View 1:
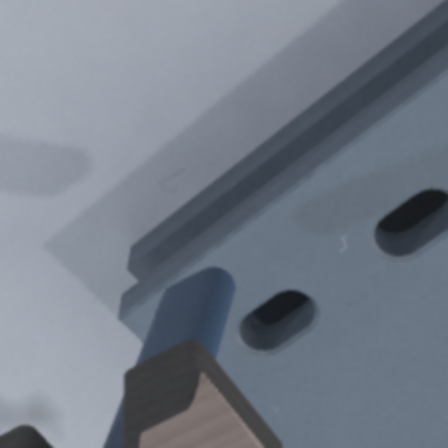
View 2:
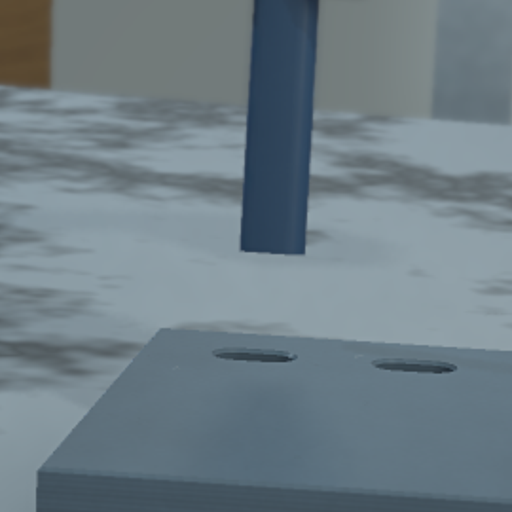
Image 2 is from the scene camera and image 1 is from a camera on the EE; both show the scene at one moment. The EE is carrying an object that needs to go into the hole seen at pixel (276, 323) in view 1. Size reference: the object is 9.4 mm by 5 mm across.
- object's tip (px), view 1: (198, 294)
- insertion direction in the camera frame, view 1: [0.11, -0.53, 0.84]
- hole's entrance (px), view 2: (254, 355)
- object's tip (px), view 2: (272, 253)
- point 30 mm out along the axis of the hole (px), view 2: (263, 134)
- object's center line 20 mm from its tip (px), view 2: (280, 111)
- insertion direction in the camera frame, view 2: [-0.06, 0.98, 0.19]
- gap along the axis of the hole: 11.6 mm
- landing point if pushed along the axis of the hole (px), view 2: (268, 333)
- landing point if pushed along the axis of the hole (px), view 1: (202, 246)
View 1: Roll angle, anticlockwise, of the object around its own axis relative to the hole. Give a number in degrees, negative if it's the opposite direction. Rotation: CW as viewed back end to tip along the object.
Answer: -10
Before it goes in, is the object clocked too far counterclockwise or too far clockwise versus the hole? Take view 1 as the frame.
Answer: clockwise
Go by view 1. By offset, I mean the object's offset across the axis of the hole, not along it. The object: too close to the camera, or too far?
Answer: Too close
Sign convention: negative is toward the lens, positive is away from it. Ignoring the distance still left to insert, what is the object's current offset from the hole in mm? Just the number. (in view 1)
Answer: -10.7
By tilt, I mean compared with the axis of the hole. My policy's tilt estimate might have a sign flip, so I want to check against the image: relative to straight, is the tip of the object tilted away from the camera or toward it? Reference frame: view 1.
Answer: The tip is tilted away from the camera.
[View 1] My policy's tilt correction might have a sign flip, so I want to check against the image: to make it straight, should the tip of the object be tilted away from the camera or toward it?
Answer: The tip should be tilted toward the camera.
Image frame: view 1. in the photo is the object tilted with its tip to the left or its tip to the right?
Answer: right
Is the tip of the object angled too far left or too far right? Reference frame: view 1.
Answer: Too far right
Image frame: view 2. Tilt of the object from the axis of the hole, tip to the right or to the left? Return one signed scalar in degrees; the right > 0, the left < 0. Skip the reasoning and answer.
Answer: -1
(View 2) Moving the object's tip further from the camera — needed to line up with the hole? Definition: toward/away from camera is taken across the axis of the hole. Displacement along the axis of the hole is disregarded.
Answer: no
